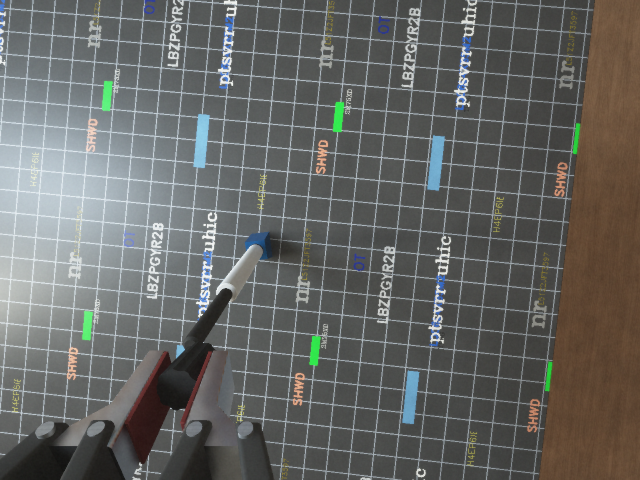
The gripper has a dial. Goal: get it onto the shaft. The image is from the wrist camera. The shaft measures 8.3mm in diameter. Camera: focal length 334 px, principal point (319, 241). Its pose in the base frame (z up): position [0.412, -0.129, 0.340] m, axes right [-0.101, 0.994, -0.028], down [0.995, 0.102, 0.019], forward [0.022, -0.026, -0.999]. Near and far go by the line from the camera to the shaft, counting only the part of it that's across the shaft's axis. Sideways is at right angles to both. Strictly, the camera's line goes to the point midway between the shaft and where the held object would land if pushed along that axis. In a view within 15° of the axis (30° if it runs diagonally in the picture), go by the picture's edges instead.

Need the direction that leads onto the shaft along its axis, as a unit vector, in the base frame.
[-0.22, -0.05, -0.97]

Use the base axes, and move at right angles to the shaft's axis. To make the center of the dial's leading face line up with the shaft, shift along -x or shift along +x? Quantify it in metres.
0.001 m +x

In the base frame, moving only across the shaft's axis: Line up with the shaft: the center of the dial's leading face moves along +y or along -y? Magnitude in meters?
0.009 m -y

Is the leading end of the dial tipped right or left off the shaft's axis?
Right

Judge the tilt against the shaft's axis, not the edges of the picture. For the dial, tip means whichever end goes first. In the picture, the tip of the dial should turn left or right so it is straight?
left

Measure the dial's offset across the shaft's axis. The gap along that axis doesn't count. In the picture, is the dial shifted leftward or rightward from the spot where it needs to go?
It's shifted rightward.

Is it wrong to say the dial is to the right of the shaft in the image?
No

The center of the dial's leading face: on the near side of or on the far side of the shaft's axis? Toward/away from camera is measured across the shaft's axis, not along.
Near side

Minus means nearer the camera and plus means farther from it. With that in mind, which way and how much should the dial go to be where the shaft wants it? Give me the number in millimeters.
+5 mm

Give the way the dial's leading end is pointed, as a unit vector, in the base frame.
[-0.12, 0.01, -0.99]
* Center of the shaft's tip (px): (190, 345)
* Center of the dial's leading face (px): (202, 358)
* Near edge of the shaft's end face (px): (193, 341)
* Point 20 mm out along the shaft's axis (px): (171, 372)
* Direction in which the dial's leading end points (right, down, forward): [0.05, -0.14, 0.99]

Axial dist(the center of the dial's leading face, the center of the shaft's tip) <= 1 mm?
No
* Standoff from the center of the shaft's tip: 0.011 m
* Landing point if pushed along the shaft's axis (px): (210, 345)
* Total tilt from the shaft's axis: 6°
